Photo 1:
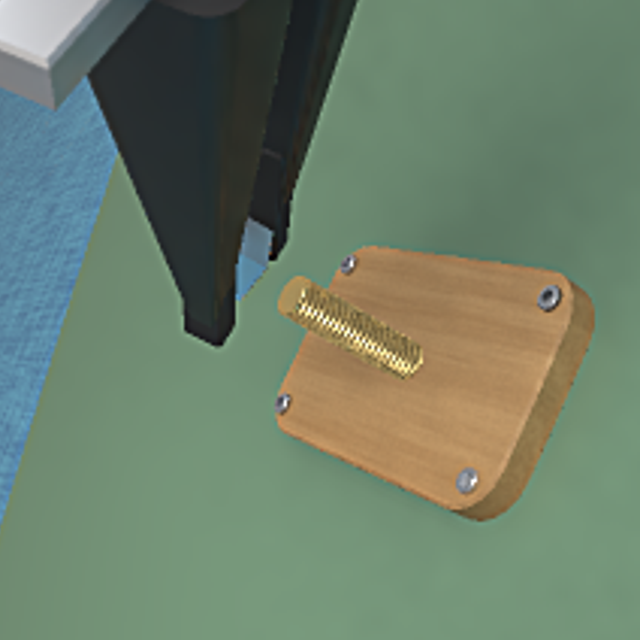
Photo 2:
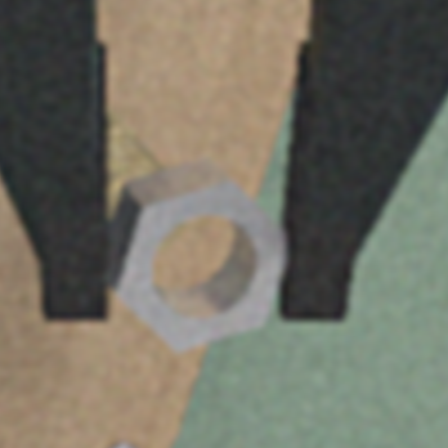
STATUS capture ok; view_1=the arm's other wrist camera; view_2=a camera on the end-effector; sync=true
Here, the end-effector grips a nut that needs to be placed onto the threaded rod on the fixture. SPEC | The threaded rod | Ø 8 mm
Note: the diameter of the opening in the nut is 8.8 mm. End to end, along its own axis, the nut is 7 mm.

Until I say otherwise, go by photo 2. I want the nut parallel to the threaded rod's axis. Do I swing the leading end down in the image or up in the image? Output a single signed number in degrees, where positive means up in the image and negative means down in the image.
0
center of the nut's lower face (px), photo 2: (181, 239)
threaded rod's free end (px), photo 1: (291, 294)
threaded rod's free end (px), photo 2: (146, 215)
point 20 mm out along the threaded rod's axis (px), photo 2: (211, 298)
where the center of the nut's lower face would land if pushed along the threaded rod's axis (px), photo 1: (296, 293)
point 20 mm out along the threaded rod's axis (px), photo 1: (199, 242)
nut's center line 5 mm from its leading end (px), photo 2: (198, 259)
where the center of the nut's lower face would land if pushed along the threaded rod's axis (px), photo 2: (146, 196)
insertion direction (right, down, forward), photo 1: [0.80, 0.43, 0.41]

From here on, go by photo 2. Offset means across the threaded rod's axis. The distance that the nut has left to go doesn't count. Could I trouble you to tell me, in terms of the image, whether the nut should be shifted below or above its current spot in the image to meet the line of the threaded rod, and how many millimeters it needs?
Below, 1.7 mm

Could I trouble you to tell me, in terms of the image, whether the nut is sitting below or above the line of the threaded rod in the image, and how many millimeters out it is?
Above, 1.7 mm
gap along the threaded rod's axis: 10.9 mm
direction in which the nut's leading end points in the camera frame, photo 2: [-0.26, -0.36, 0.90]
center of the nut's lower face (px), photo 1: (247, 265)

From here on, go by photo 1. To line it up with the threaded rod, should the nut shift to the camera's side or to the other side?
the other side

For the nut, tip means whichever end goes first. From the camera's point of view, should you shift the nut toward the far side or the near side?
The far side
